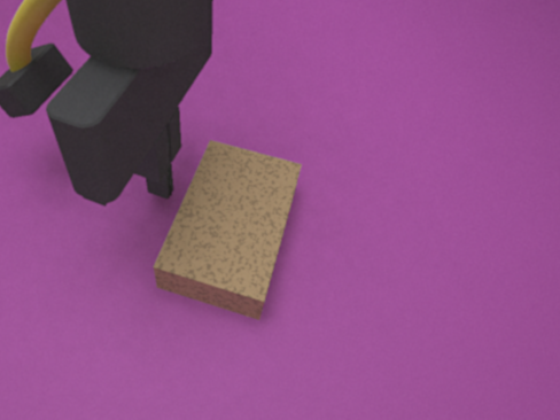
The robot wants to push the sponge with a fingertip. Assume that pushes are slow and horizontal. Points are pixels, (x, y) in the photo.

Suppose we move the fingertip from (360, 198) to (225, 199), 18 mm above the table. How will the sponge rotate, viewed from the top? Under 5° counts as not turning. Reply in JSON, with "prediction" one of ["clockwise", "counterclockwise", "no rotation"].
{"prediction": "counterclockwise"}
